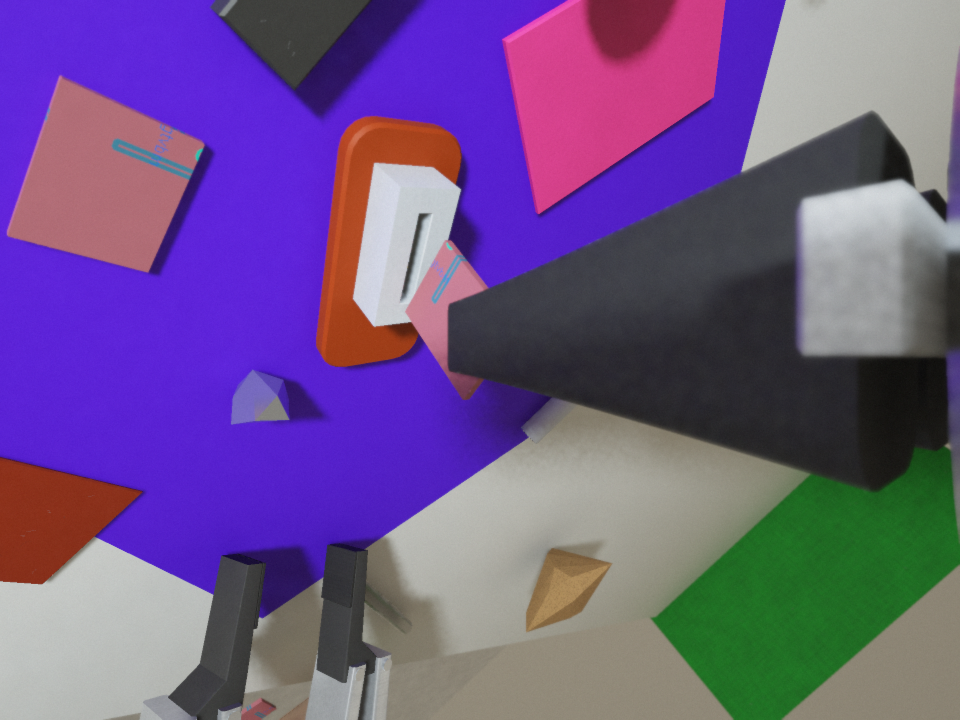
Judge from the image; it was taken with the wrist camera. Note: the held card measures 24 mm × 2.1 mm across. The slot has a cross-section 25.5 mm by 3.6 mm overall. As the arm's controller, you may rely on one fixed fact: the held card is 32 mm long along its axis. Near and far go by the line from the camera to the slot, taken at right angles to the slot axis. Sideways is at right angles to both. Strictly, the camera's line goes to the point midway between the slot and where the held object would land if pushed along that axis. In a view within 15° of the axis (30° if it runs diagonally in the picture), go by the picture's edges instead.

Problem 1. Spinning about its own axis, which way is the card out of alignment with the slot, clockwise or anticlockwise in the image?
It's out clockwise.
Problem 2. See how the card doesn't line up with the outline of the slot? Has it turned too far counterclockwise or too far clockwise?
clockwise
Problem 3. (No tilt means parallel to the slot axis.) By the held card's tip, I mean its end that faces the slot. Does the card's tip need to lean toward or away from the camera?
It needs to lean away from the camera.
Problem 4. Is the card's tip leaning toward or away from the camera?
It's leaning toward the camera.
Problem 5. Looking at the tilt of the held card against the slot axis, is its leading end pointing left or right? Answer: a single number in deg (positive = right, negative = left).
+6
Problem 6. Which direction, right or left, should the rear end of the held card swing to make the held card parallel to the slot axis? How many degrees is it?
Right, 6 degrees
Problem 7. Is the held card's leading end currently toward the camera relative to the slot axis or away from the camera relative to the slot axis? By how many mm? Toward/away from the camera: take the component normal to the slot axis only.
Away, 4.8 mm
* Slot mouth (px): (415, 261)
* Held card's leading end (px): (426, 277)
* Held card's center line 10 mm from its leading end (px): (445, 303)
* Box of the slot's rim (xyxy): [400, 214, 432, 303]
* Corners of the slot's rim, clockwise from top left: (419, 214), (432, 214), (411, 302), (400, 303)
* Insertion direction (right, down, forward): [-0.54, -0.60, 0.58]
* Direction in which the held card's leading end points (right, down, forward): [-0.51, -0.72, 0.46]
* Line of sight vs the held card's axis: 52 degrees
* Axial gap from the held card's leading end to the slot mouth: 2.1 mm
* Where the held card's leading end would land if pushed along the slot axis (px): (422, 273)
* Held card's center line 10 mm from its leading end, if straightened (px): (446, 297)
